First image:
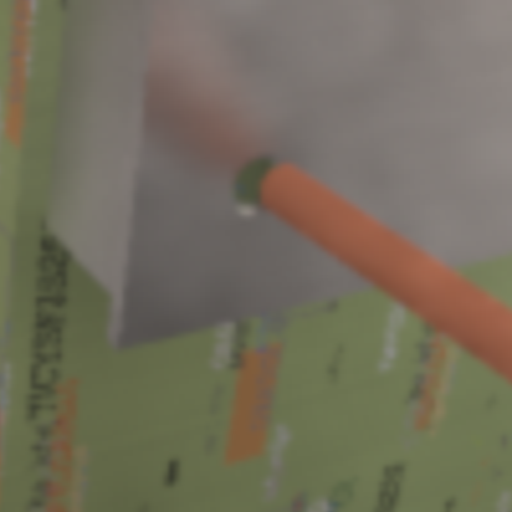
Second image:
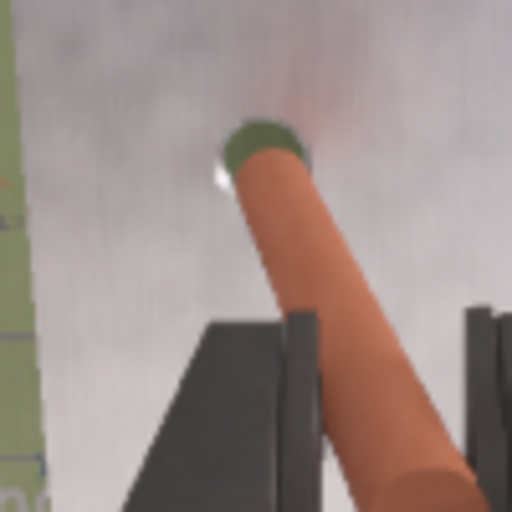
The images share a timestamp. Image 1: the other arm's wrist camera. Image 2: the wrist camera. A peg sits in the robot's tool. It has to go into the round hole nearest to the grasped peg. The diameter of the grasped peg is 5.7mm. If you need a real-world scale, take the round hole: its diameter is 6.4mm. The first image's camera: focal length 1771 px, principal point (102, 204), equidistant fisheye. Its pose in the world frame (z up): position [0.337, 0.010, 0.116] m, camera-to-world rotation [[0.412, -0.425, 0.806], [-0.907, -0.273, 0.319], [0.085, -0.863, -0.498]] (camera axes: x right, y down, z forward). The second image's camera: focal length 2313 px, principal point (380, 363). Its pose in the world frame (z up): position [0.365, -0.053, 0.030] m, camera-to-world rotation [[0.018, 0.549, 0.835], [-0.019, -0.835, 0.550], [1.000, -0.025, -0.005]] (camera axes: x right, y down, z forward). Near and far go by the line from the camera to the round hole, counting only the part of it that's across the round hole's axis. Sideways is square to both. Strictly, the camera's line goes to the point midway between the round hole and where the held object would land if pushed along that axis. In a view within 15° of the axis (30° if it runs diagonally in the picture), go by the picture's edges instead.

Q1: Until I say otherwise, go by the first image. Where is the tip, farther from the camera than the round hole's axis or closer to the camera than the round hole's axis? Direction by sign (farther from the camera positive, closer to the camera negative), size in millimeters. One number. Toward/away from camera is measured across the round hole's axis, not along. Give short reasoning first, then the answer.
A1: The first image: tip at (282, 188), round hole at (259, 185)
The second image: tip at (273, 186), round hole at (263, 163)
Let g be the gap along the axis, d the offset away from the first image's camera, and s the offset downward in the first image
s ≈ -1.3 mm
In the first image it looks 2.1 mm out along the axis: 0.71 g + 0.7 d = 2.1
In the second image it looks 1.6 mm out along the axis: 0.25 g + 0.84 d - 0.48 s = 1.6
Solving: g = 2.6 mm, d = 0.4 mm
Answer: 0.4
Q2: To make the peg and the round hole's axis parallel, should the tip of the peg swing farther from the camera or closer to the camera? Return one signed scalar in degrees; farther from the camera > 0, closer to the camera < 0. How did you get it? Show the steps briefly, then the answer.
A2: If it were straight, the peg would be seen about 46° from end-on
It's seen about 39° from end-on
Its rear end leans 46 - 39 = 7° closer to the camera, so its tip points farther from the camera
Answer: -7
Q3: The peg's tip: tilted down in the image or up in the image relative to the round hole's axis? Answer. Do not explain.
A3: down
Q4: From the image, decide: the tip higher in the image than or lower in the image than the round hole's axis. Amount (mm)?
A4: 1.3 mm higher
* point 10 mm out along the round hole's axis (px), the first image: (309, 228)
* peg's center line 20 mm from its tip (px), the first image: (383, 257)
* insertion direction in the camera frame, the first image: [-0.47, -0.47, 0.74]
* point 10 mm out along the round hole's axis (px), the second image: (257, 197)
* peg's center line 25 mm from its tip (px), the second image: (309, 266)
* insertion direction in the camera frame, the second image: [0.00, -0.33, 0.94]
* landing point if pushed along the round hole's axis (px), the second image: (274, 177)
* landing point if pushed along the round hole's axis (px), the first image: (269, 177)
